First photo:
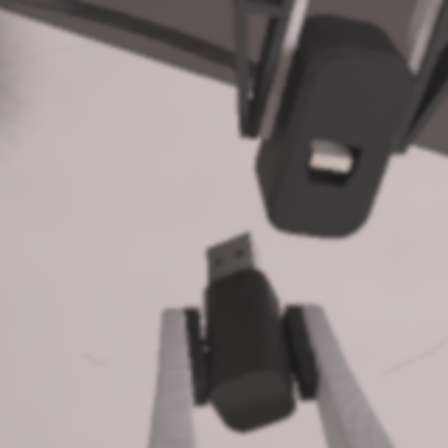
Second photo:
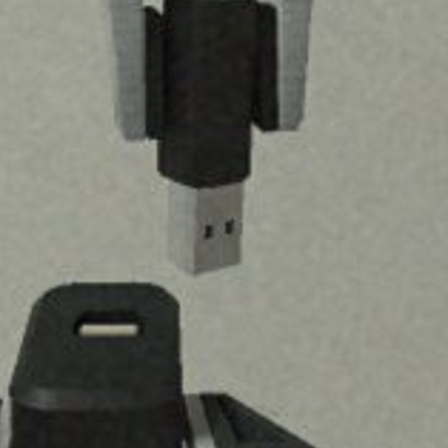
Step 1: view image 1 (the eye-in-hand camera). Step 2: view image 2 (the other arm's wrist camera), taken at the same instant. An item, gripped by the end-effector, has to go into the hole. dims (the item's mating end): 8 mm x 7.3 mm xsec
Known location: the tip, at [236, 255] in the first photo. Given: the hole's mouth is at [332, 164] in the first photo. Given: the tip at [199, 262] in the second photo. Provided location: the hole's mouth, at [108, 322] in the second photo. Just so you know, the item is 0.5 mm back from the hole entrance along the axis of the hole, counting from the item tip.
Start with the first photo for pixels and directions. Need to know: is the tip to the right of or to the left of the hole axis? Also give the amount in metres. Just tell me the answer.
Left, 0.019 m

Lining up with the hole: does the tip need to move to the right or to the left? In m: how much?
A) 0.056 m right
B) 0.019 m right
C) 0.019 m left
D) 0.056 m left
B

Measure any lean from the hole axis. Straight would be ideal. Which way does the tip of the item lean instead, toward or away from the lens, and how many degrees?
Away from the lens, 3°

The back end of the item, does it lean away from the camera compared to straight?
No

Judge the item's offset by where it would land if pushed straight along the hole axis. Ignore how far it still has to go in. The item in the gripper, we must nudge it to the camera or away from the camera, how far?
To the camera, 12 mm.

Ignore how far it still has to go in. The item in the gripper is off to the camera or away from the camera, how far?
Away from the camera, 12 mm.

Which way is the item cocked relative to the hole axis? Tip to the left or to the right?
Right

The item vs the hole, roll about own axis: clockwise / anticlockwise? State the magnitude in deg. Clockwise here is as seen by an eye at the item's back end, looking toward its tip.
Anticlockwise, 37°
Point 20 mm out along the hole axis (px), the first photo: [360, 234]
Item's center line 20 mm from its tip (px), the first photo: [244, 328]
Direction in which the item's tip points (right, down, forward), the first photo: [-0.08, -0.37, 0.93]
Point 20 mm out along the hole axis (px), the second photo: [103, 156]
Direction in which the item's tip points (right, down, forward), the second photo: [-0.03, 0.99, 0.15]
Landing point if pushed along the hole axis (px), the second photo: [199, 266]
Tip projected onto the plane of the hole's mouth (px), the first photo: [236, 253]
